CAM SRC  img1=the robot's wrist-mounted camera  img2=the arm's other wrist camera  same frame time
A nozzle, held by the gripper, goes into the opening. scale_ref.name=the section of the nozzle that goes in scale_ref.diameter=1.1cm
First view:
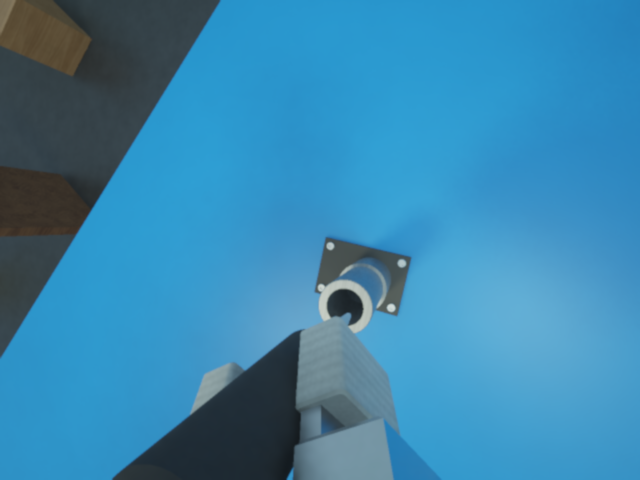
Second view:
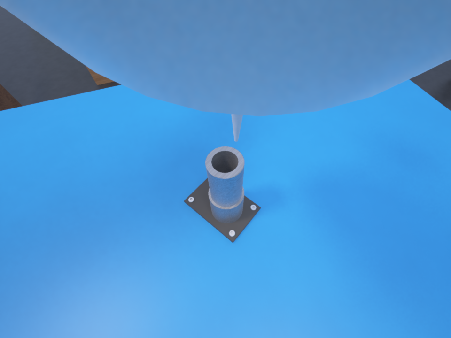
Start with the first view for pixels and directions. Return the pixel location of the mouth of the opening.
(344,307)

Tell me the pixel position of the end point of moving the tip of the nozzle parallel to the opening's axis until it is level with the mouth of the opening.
(358,301)

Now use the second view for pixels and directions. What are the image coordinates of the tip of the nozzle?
(236,140)

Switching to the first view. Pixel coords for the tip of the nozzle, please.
(348,315)

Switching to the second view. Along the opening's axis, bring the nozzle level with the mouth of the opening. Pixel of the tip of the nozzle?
(235,161)

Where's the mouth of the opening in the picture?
(224,161)

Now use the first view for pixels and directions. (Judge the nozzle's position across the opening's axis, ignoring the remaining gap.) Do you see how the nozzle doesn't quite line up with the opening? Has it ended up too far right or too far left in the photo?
It's ended up too far right.

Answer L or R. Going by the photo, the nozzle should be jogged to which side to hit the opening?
L

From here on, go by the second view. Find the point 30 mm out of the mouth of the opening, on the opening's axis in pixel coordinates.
(223,131)

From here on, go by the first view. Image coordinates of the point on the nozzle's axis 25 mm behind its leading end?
(331,335)

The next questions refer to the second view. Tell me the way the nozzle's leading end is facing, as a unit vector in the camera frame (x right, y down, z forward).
[0.00, 0.57, 0.82]

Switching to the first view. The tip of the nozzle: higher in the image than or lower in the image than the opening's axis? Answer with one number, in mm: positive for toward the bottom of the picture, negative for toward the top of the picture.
-3.1

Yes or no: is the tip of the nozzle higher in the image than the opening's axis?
Yes

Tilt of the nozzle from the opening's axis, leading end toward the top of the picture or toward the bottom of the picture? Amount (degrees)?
Down, 1.4 degrees

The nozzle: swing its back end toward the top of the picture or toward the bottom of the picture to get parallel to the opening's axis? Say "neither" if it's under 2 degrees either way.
neither

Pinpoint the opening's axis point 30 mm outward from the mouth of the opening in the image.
(327,327)
